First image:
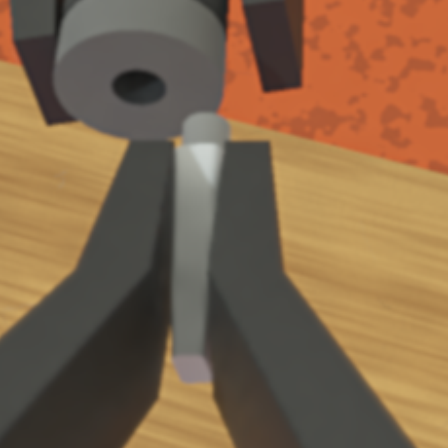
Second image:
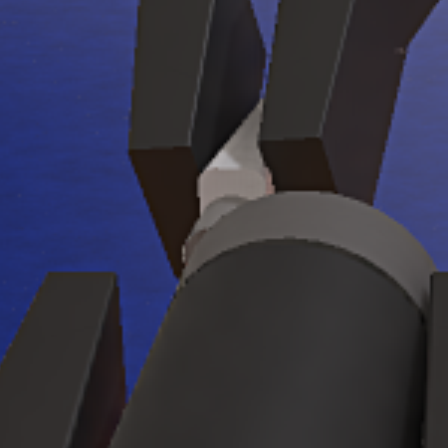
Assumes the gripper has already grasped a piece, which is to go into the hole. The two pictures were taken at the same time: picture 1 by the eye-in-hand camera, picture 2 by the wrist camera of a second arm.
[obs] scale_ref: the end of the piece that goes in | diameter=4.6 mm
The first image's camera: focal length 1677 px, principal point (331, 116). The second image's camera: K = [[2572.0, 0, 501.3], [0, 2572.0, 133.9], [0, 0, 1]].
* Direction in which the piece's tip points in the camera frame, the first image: [0.01, -0.82, 0.57]
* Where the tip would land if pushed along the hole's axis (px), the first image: (210, 80)
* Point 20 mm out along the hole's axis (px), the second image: (361, 166)
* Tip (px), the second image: (217, 258)
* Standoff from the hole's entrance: 5.7 mm
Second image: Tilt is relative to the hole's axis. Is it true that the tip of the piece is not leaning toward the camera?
No
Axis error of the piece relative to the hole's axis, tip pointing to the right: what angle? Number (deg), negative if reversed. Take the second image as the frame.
-2
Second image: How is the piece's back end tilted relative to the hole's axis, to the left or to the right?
Right
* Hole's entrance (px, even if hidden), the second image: (314, 311)
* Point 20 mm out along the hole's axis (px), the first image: (121, 253)
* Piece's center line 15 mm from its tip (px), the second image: (263, 171)
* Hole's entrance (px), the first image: (139, 87)
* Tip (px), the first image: (207, 125)
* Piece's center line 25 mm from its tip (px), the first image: (192, 360)
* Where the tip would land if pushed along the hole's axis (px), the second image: (199, 303)
